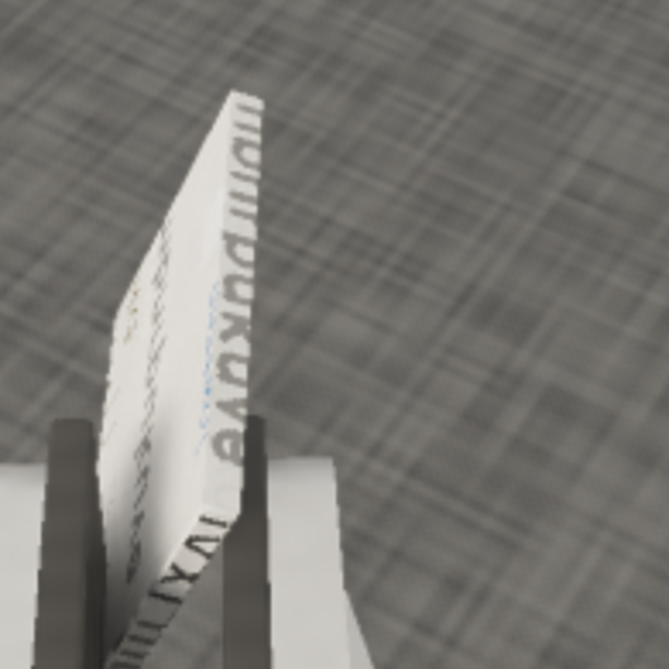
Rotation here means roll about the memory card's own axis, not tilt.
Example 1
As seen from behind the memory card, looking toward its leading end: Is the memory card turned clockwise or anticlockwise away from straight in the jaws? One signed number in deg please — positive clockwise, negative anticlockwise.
21
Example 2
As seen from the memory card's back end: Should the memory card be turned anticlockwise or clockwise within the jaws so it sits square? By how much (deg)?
21° anticlockwise
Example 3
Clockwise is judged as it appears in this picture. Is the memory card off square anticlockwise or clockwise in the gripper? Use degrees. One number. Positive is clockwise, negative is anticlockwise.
21
